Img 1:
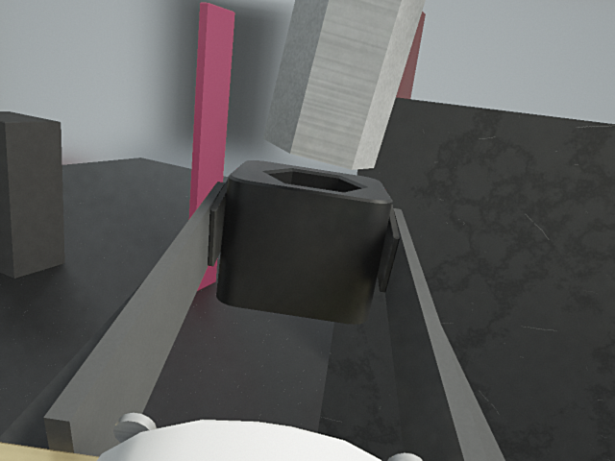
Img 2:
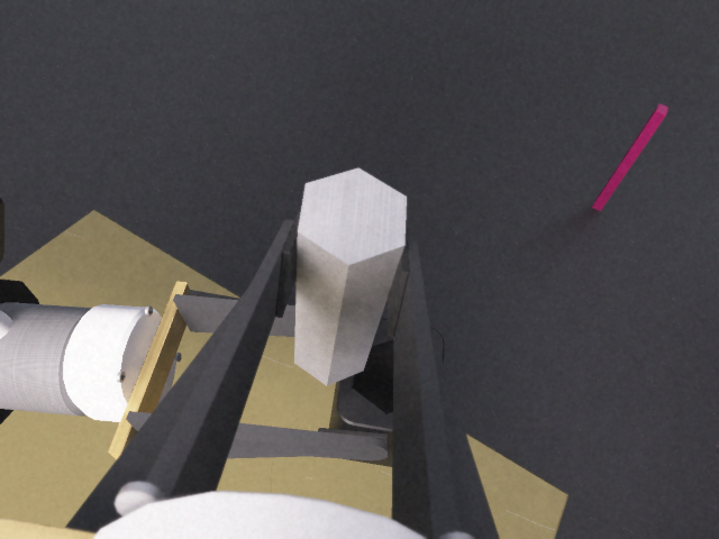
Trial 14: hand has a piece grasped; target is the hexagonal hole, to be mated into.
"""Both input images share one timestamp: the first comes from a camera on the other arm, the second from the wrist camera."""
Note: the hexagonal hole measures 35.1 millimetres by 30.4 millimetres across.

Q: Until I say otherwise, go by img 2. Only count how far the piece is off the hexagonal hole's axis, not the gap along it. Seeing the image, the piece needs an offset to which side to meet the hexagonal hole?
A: The right
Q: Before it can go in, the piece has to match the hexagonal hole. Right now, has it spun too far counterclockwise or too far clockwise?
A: counterclockwise
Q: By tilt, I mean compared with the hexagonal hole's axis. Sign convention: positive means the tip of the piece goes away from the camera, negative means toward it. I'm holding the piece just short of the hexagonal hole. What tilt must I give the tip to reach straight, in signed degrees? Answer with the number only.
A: -6.5
